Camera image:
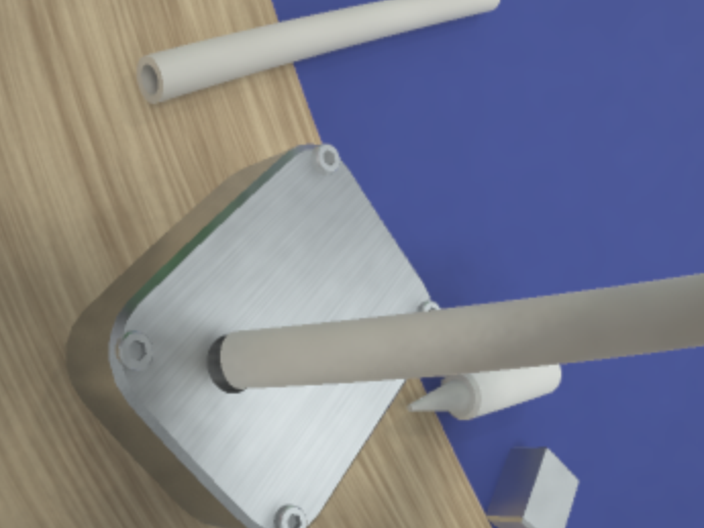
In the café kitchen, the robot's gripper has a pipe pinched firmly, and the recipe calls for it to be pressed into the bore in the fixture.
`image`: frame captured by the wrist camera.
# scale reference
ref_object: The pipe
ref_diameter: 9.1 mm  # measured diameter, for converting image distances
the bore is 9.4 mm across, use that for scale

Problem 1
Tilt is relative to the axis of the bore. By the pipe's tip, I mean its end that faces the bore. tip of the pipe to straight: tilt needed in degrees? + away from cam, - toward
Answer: +18.8°
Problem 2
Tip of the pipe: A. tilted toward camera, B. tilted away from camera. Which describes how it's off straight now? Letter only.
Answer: A
